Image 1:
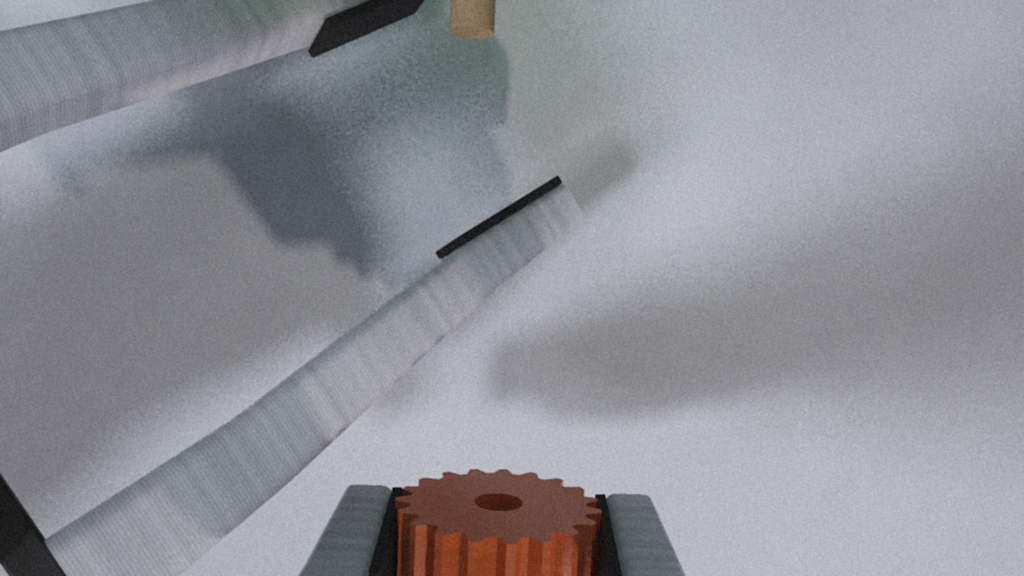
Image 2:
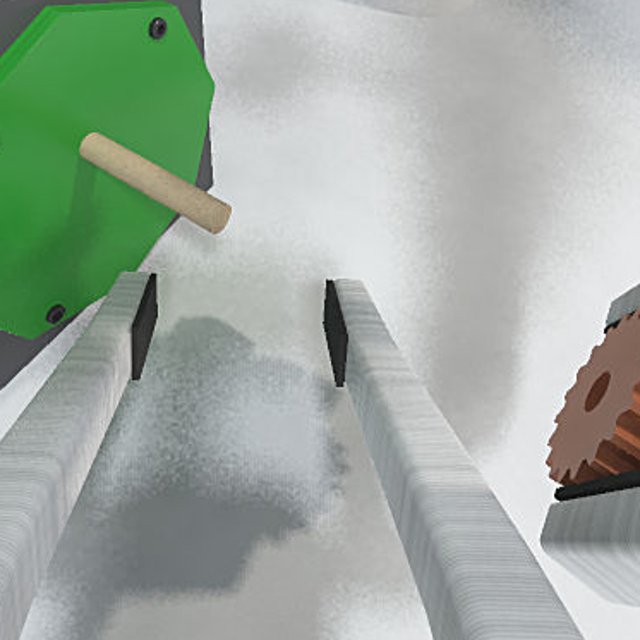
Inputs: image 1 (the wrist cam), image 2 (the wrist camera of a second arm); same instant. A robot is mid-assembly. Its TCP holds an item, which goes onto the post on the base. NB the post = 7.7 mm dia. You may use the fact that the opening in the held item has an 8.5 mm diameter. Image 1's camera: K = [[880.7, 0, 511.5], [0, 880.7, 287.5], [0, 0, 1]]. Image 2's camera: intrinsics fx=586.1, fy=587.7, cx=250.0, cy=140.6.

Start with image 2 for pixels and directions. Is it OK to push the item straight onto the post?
Not yet. Swing the item's tail end 4° toward the top of the picture and 5° to the near side, pivoting on its leading end. Shift the item 6.3 mm toward the bottom of the picture and 4.6 mm to the near side. Then guide it straight on.
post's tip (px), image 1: (471, 32)
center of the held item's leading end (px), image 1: (498, 501)
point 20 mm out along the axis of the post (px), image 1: (467, 149)
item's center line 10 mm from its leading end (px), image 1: (495, 557)
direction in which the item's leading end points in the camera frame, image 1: [0.05, -0.99, -0.12]
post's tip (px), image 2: (221, 219)
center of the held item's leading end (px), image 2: (597, 391)
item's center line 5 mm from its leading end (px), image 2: (625, 408)
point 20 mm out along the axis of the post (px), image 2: (293, 260)
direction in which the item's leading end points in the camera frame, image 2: [-0.81, -0.47, 0.36]
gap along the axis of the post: 80.8 mm
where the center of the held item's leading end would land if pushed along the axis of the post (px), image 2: (241, 199)
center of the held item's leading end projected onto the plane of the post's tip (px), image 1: (517, 35)
